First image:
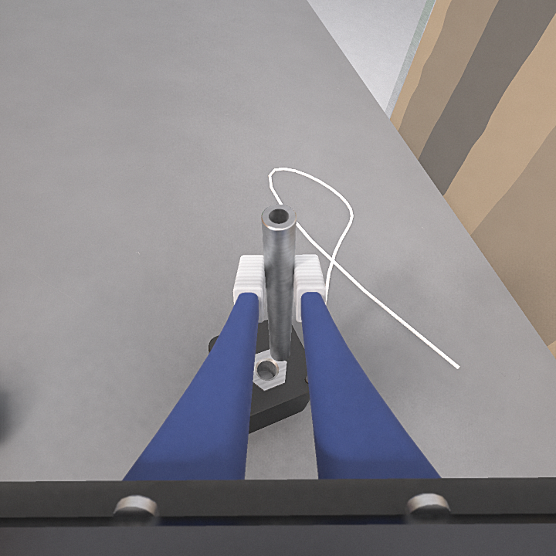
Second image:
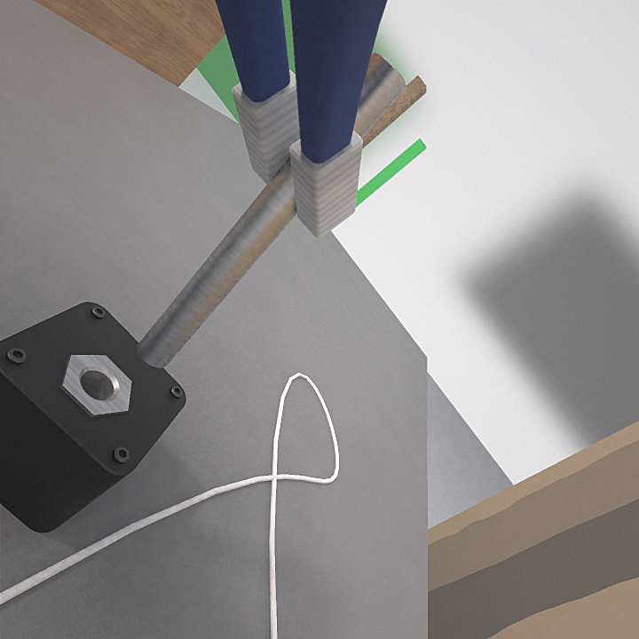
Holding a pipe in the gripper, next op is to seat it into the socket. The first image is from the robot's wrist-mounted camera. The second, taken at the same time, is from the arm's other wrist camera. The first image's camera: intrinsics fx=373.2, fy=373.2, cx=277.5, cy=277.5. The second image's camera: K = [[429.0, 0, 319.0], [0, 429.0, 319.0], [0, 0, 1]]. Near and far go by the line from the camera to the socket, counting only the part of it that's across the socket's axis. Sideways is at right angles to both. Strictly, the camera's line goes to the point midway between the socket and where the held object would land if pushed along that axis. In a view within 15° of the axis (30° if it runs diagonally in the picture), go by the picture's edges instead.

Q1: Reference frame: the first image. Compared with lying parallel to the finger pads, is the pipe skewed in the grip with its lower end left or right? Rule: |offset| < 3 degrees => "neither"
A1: neither

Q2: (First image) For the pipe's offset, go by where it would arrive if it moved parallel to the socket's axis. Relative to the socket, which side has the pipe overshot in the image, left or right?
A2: Right

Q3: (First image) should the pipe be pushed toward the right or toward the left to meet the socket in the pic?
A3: toward the left

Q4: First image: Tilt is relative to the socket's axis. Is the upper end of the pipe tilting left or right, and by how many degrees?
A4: Left, 7 degrees

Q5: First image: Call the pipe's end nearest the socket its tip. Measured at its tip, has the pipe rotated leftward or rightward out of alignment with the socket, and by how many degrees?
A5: Rightward, 7°

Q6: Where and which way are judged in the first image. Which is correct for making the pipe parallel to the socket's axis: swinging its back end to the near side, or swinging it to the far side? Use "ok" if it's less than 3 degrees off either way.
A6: far side

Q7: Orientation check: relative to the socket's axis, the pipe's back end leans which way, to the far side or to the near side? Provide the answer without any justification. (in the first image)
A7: near side
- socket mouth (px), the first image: (267, 369)
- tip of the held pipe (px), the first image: (280, 351)
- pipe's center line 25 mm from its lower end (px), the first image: (279, 327)
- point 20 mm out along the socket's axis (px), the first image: (271, 352)
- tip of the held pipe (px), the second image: (153, 354)
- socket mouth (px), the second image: (100, 383)
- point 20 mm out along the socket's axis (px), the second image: (144, 344)
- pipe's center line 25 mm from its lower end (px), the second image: (207, 289)
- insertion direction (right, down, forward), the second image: [-0.76, 0.58, 0.30]
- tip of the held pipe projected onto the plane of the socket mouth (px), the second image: (105, 395)
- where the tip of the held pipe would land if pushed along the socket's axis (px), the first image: (274, 369)

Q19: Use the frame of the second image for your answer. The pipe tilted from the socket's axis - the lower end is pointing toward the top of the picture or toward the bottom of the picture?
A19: down

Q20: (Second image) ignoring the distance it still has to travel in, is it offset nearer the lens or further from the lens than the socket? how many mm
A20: nearer the lens, 1.8 mm

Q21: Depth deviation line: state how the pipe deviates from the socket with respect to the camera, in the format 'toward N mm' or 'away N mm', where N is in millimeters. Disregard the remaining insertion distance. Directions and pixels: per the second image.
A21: toward 1.8 mm
